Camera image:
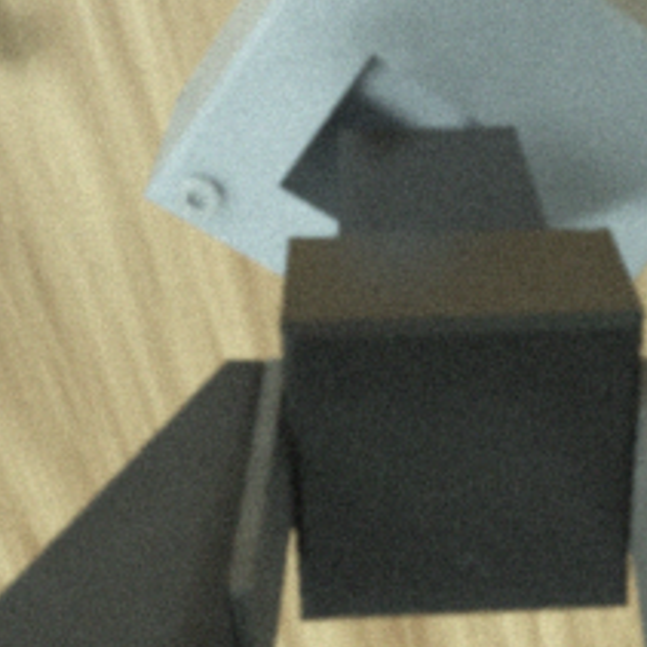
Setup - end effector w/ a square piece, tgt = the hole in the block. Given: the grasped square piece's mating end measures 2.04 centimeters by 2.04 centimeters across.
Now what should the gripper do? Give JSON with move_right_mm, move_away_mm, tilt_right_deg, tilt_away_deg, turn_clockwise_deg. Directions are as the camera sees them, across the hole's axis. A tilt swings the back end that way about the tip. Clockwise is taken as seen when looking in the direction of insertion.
{"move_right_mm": -4.0, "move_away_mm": -0.1, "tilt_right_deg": -3, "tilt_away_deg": 10, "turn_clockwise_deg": 35}
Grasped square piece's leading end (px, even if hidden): [428, 207]
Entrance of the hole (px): [397, 168]
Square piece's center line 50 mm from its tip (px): [454, 399]
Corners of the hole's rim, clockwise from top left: [372, 52], [520, 149], [420, 272], [276, 186]
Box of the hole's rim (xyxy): [276, 52, 520, 272]
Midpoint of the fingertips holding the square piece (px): [459, 419]
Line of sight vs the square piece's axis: 20 degrees
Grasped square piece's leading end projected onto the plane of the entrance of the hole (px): [429, 170]
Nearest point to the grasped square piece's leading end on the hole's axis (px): [394, 205]
